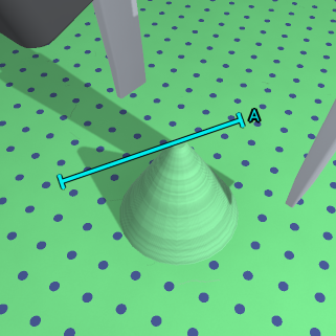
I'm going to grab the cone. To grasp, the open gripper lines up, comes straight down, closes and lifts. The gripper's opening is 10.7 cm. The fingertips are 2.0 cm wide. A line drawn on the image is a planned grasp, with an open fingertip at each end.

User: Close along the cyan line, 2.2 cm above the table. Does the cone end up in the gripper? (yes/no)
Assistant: no
